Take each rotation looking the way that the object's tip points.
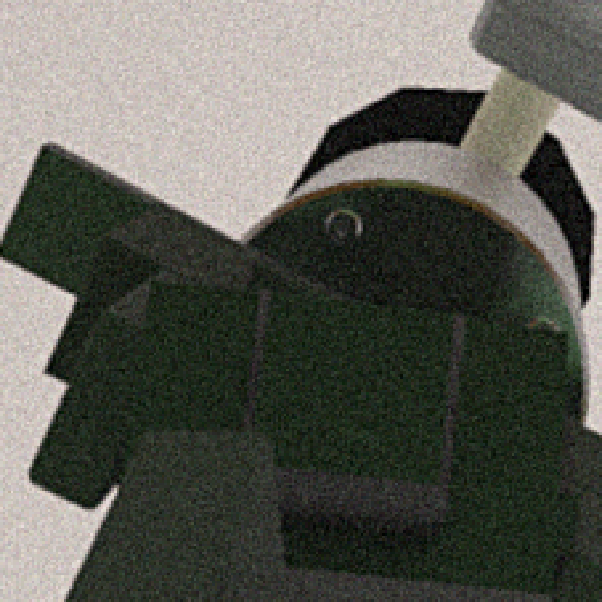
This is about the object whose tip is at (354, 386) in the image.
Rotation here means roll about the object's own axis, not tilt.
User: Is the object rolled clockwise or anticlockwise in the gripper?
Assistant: clockwise
